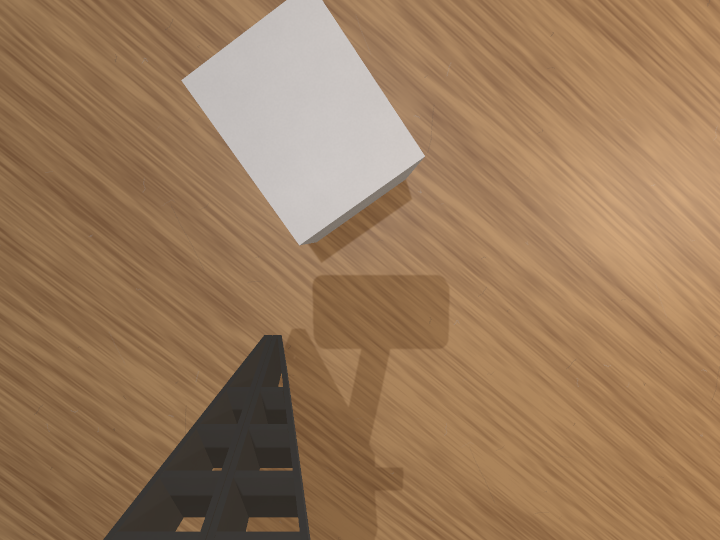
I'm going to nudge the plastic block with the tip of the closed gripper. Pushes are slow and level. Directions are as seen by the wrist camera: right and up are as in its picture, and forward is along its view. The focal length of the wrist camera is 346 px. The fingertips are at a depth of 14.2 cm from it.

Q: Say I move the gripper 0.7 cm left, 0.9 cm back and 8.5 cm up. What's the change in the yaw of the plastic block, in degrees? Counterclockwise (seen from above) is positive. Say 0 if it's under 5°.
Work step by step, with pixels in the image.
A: The push goes from [275, 351] to [253, 137].
In the image, it goes mostly up.
The center of mass is at [314, 138]. Projected to the push's height, it's at [308, 127].
The push's line passes left of the center of mass.
Pushing up, left of the center of mass, turns it clockwise.
Answer: -16

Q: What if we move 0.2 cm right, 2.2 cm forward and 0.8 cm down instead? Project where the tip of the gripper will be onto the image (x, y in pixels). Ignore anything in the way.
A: [292, 356]
